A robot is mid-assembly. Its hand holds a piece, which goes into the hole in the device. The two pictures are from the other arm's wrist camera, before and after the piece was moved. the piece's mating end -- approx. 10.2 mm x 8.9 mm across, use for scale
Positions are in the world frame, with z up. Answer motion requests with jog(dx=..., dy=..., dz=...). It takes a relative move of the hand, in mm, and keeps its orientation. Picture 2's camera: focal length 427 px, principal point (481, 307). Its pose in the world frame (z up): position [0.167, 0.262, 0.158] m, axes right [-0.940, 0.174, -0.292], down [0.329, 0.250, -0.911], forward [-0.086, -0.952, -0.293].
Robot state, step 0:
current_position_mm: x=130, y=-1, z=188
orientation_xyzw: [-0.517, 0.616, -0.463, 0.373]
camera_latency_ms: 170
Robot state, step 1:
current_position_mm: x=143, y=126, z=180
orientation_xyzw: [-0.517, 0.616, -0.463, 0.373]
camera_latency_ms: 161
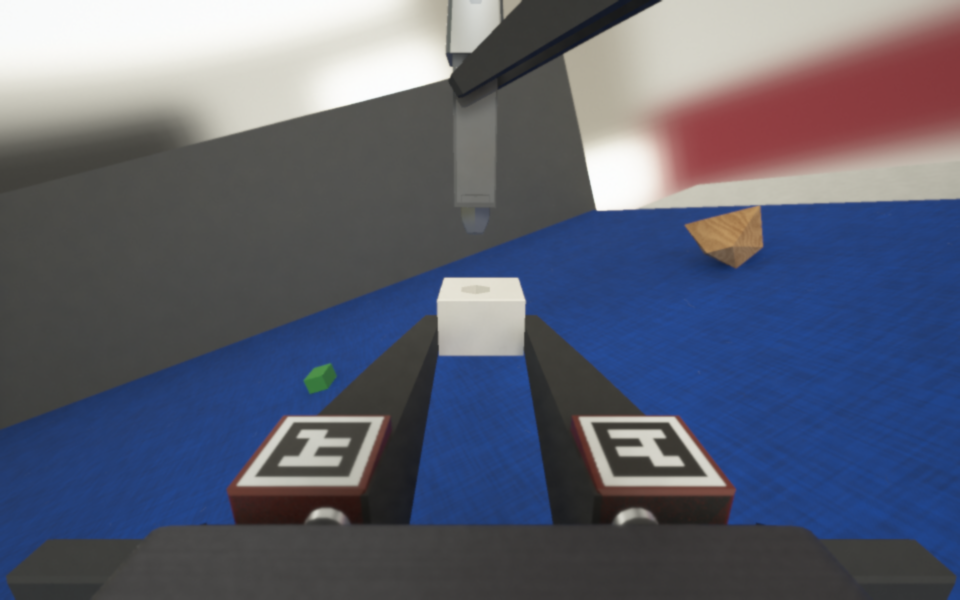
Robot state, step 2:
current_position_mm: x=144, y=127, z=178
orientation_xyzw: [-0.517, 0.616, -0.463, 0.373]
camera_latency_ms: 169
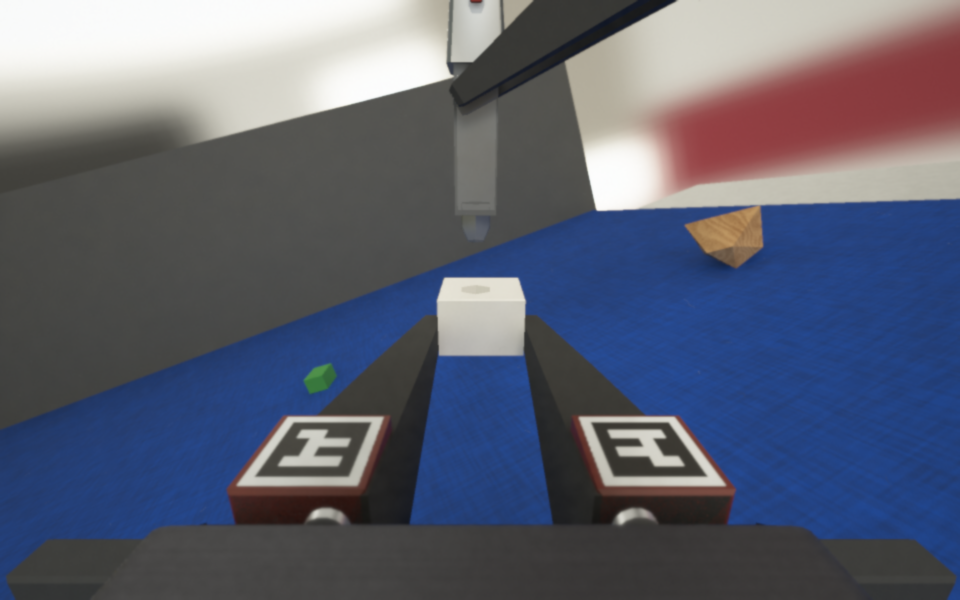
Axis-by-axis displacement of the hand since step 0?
x=14, y=128, z=-10
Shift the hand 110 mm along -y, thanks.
jog(dx=0, dy=-110, dz=0)
